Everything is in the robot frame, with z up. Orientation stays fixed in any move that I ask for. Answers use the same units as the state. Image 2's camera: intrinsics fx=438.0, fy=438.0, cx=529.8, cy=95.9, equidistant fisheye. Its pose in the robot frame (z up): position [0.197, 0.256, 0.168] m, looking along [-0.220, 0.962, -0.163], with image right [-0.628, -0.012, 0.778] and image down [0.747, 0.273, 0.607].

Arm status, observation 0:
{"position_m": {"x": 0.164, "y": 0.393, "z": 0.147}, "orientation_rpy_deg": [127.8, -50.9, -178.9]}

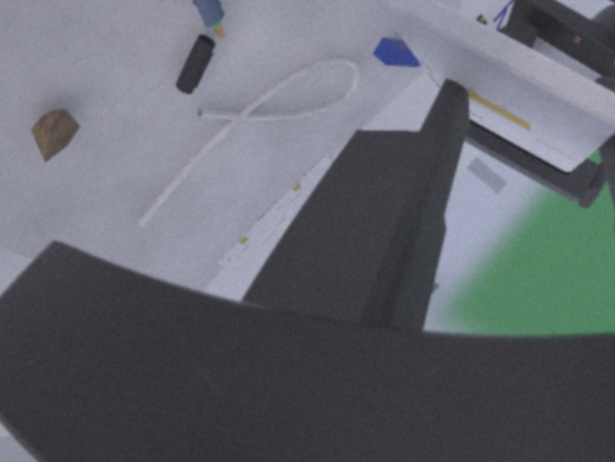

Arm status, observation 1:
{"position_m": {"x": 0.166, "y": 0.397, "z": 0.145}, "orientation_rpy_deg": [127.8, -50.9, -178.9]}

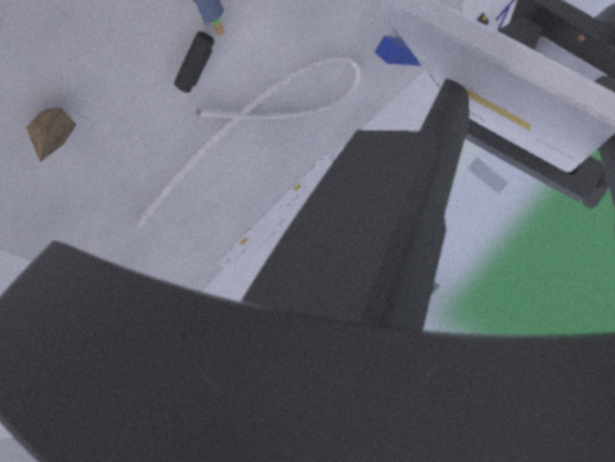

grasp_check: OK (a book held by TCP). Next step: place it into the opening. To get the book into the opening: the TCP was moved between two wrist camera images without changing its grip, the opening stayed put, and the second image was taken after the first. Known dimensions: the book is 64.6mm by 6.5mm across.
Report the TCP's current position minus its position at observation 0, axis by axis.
{"x": 0.002, "y": 0.004, "z": -0.002}
